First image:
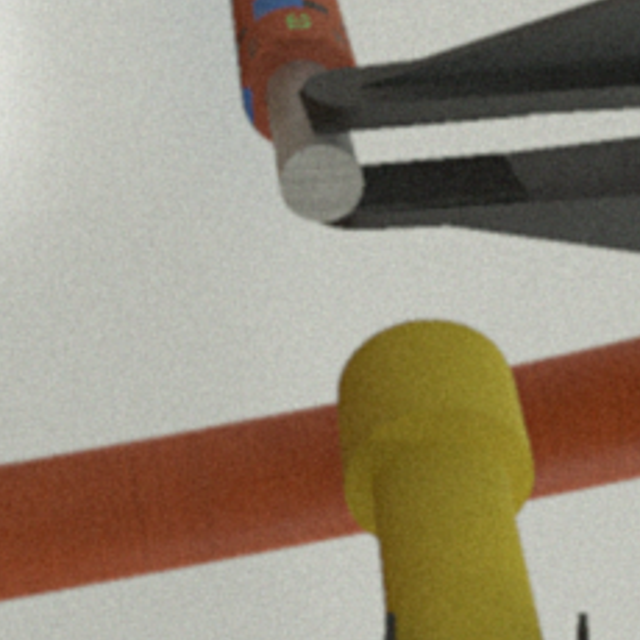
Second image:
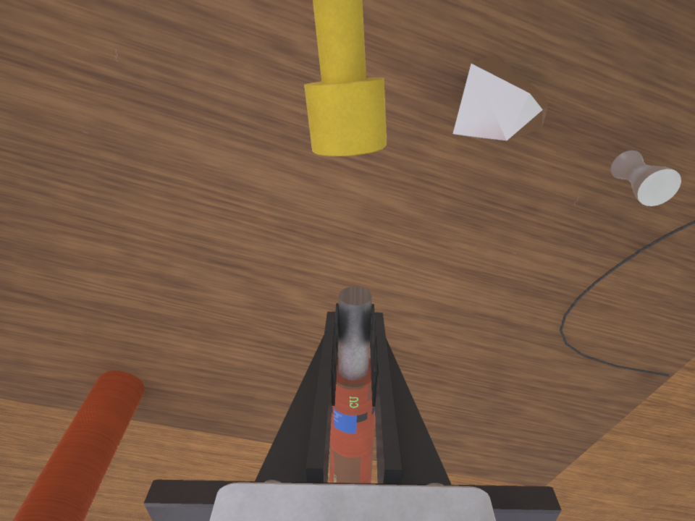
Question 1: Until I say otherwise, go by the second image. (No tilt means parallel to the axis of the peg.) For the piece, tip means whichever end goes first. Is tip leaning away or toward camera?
toward
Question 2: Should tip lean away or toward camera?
away
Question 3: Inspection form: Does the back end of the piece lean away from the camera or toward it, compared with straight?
The back end leans 2° away from the camera.
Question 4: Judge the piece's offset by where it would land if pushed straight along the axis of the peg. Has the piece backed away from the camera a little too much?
No
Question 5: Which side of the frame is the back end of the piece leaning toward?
Left
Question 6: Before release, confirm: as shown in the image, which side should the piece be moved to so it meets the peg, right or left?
Right
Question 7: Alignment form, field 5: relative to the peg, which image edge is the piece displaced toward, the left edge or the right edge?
Left edge
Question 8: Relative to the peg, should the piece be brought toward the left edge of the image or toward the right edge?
It should be brought toward the right edge.
